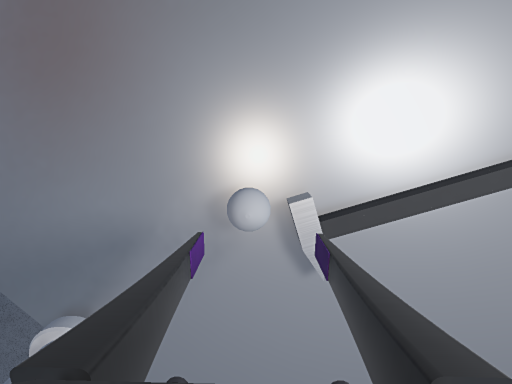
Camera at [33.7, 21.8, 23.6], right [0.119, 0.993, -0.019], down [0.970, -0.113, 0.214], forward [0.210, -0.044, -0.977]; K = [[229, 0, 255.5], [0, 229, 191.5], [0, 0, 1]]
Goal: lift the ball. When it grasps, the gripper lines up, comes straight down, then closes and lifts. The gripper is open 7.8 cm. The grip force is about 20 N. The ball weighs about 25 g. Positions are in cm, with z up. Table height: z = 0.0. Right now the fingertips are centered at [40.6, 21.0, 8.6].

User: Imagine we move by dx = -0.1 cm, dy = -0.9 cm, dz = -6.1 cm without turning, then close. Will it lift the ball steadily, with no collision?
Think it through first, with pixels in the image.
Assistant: Open fingertips: [209, 216] and [290, 217]
Their height above the table: 2.6 cm
Way in: clear.
The fingers overlap it by 1.7 cm from their tips.
Width at the pads: 4.0 cm
Once gripped, the pads press on it about 10° from head-on.
Weight: about 25 g
Center of mass: [248, 209], 0.6 cm horizontally from the middle of where it's gripped
The pads can hold that.
Answer: Yes
